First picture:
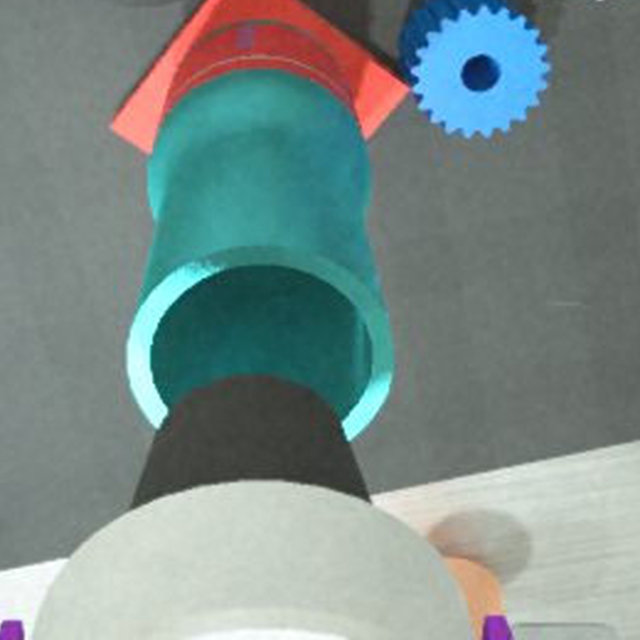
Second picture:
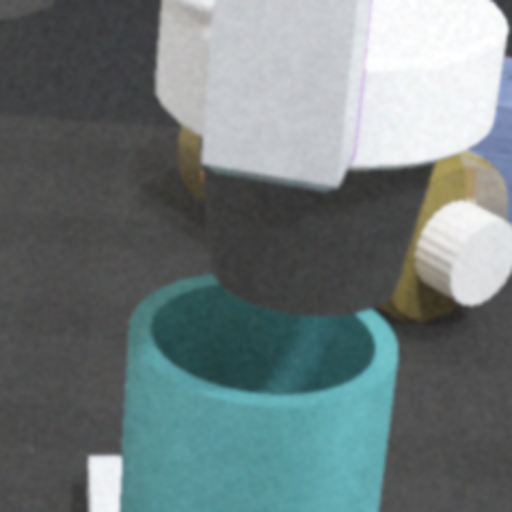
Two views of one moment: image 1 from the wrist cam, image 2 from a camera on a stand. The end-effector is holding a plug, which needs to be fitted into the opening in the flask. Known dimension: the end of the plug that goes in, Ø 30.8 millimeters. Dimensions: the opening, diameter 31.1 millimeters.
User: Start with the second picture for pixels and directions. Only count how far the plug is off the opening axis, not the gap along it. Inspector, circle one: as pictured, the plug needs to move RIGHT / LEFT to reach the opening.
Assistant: Left

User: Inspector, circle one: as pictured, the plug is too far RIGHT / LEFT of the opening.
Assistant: Right

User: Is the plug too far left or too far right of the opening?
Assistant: right

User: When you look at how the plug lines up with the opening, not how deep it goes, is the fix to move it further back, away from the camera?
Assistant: Yes

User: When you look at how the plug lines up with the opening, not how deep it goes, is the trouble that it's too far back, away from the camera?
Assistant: No
